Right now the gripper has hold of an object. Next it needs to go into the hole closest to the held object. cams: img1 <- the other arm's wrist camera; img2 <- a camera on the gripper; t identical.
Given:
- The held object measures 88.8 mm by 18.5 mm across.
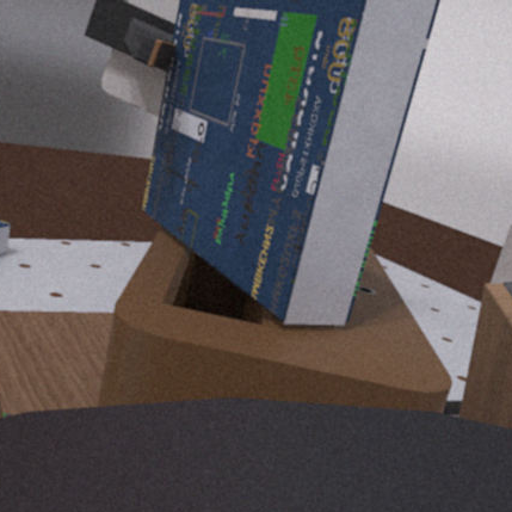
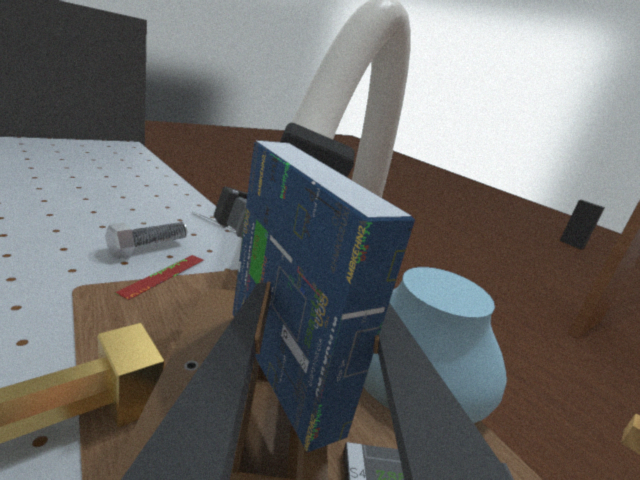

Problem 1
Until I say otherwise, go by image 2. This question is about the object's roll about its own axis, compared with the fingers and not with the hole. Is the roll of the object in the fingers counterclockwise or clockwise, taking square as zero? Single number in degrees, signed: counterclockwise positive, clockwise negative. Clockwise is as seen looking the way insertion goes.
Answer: +29

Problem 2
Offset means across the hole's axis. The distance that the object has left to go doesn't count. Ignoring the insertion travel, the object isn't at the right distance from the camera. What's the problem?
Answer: It's too far from the camera.

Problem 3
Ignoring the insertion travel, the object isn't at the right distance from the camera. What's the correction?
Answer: Bring it closer to the camera.

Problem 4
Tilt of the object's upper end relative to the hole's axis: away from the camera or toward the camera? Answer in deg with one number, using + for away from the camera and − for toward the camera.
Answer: 0

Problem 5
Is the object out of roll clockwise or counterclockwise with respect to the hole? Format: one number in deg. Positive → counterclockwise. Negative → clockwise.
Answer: +29

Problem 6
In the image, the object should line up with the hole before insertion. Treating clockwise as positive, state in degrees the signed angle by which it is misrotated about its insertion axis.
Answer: -29°

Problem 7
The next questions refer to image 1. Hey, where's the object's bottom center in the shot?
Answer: [228, 259]

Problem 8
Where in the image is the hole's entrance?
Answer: [226, 259]

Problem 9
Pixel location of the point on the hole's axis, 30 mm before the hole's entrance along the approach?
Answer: [250, 154]

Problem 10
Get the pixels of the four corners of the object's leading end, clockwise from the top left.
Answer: [144, 212], [191, 217], [343, 324], [283, 322]

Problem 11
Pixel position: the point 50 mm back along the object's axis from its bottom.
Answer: [269, 72]

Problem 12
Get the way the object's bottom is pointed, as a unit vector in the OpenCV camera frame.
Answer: [-0.21, 0.93, 0.31]

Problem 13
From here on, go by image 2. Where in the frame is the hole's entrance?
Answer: [279, 378]

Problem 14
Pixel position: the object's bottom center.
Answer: [280, 367]

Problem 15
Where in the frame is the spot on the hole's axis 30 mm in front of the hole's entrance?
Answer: [289, 325]

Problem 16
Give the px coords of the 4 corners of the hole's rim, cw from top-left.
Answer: [268, 317], [304, 322], [297, 475], [238, 468]

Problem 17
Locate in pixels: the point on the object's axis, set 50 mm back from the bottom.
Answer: [298, 276]

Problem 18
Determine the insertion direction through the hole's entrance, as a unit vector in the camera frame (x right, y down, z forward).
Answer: [-0.19, 0.90, 0.39]

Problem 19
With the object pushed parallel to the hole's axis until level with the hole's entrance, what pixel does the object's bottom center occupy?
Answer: [280, 370]

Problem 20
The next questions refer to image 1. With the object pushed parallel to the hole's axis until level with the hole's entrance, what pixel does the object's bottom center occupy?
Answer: [226, 264]
